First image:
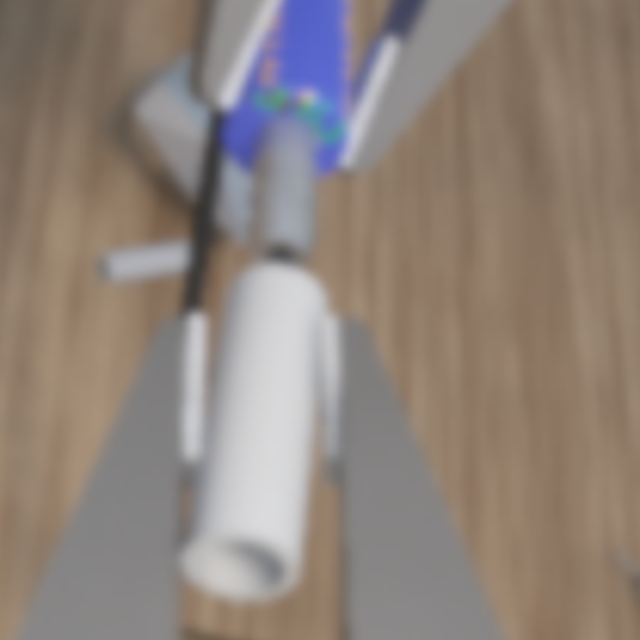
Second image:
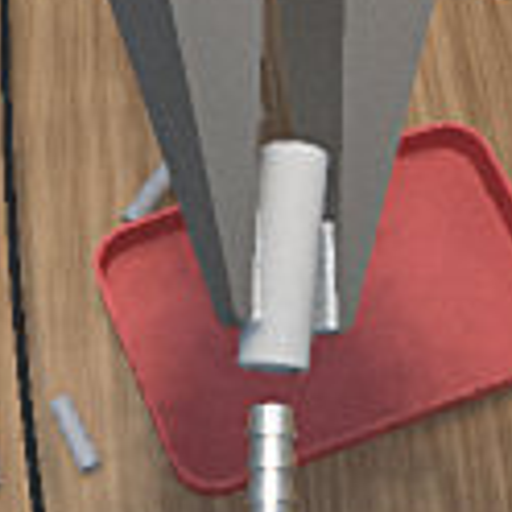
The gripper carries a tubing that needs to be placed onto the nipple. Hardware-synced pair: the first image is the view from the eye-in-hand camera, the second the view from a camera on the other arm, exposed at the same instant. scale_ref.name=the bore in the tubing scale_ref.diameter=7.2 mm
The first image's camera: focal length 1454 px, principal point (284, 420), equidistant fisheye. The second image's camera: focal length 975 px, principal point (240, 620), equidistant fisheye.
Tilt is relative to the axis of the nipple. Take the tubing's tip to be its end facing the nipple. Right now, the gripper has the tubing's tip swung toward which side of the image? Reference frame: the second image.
Left
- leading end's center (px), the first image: (276, 299)
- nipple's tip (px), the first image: (280, 259)
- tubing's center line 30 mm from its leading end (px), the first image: (241, 562)
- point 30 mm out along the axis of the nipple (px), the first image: (267, 523)
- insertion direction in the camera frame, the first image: [0.03, -0.80, 0.60]
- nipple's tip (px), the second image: (271, 406)
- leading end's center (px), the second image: (272, 369)
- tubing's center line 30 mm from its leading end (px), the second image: (293, 157)
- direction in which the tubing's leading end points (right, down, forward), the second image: [-0.10, 0.99, 0.13]
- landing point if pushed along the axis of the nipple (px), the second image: (272, 407)
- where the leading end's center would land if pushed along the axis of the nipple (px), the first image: (278, 260)

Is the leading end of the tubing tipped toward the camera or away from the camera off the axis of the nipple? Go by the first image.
away

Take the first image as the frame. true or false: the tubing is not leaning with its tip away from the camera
false
